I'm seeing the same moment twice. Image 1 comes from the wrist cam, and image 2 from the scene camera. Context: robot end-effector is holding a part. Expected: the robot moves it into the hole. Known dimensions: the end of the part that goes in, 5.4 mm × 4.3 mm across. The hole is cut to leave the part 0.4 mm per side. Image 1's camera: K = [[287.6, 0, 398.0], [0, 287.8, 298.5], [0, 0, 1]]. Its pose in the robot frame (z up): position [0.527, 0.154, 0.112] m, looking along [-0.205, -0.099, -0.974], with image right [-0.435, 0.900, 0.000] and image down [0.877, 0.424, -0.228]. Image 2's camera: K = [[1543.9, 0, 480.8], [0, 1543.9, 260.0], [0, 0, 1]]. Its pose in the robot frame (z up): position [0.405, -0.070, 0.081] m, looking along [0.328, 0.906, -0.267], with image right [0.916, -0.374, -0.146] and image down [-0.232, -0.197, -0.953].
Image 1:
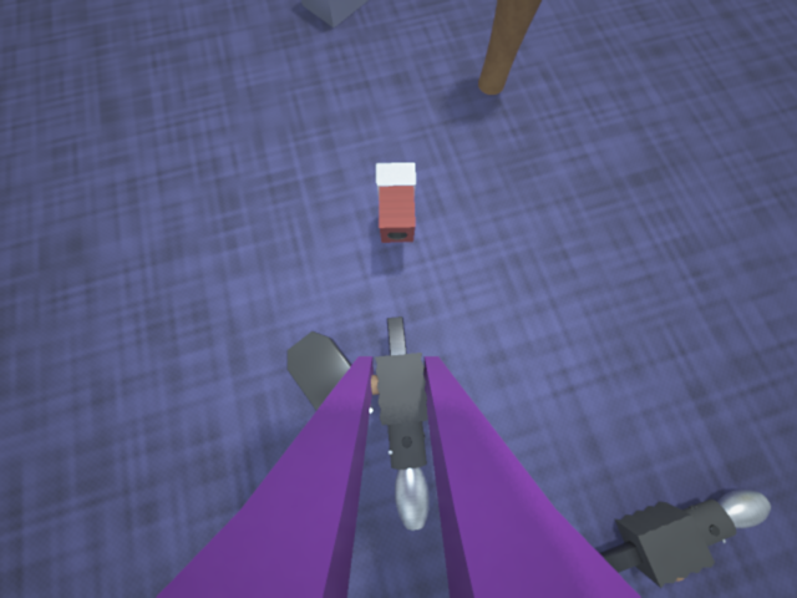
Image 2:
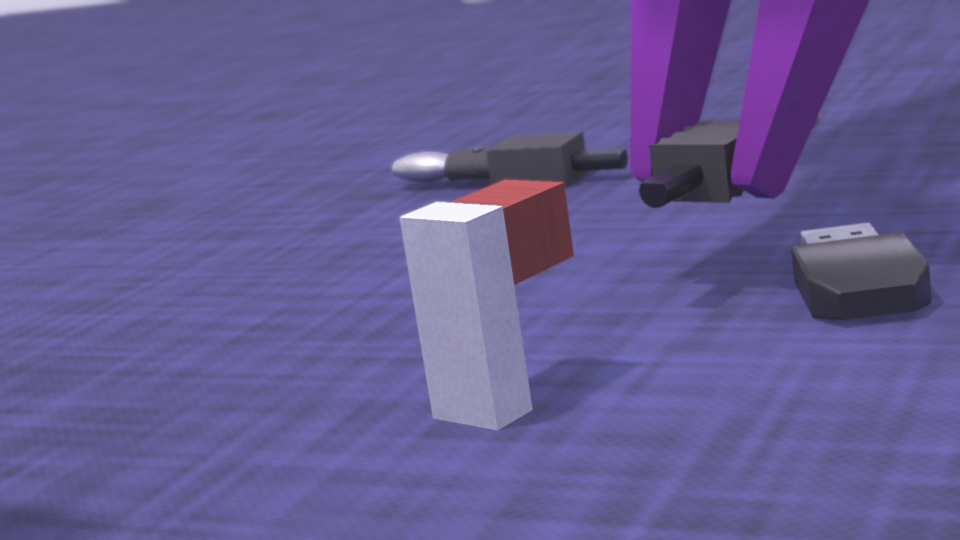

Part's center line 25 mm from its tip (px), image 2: (725, 153)
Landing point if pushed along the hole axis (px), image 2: (550, 240)
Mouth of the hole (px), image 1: (397, 235)
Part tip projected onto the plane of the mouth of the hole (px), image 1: (393, 239)
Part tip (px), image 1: (394, 317)
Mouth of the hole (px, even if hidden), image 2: (539, 217)
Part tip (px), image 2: (652, 192)
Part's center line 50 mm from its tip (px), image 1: (411, 492)

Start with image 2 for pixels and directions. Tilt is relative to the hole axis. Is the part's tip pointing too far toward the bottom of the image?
Yes

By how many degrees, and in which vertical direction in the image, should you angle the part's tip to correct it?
2° up

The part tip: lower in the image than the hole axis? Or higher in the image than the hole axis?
Lower
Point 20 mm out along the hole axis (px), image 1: (399, 293)

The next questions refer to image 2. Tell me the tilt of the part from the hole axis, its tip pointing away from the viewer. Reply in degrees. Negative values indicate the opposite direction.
-4
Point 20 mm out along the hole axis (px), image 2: (617, 182)

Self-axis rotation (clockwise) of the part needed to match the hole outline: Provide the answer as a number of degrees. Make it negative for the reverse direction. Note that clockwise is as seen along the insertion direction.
0
